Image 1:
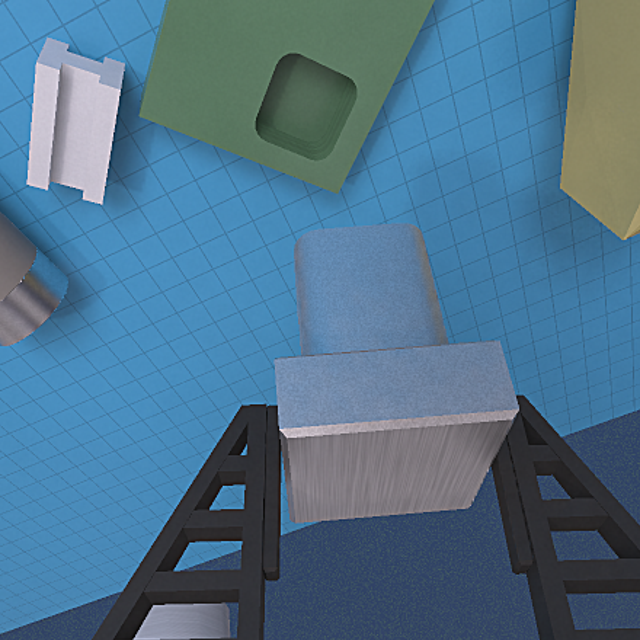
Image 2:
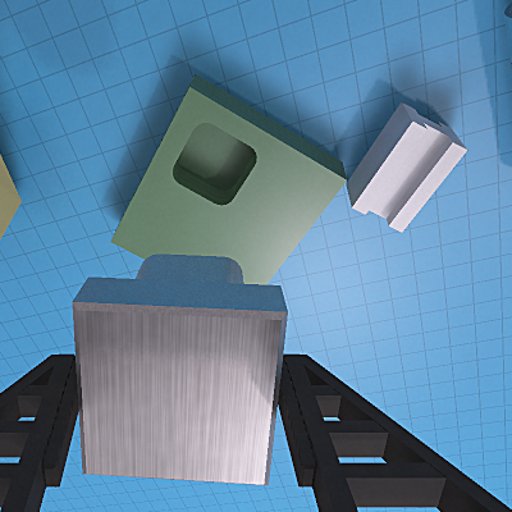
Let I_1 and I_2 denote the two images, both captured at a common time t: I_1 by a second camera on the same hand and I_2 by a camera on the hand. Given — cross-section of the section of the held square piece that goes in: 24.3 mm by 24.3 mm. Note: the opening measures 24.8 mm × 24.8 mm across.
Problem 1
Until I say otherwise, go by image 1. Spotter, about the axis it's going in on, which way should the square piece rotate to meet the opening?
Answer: Clockwise
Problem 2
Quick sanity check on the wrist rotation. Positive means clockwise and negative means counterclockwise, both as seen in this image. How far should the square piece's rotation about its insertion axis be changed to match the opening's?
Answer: 28°
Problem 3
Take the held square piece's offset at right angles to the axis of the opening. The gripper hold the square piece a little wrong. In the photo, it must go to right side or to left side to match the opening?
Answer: Right side
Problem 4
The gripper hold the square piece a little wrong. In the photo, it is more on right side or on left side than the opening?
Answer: Left side
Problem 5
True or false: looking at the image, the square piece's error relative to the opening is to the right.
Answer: False
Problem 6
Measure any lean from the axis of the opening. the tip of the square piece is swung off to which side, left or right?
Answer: right
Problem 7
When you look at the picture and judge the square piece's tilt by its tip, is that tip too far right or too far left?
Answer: The tip is too far right.
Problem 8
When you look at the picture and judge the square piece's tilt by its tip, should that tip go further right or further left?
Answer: The tip should go further left.
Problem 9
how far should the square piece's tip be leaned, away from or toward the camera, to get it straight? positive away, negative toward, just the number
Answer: +12°
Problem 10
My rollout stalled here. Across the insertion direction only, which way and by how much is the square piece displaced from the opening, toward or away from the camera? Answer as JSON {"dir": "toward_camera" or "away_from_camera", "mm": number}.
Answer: {"dir": "toward_camera", "mm": 0.8}
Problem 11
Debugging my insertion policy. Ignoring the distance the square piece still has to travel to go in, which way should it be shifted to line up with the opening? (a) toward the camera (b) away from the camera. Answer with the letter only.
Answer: b
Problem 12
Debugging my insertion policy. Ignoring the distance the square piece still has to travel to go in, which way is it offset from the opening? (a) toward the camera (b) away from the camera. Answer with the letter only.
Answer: a
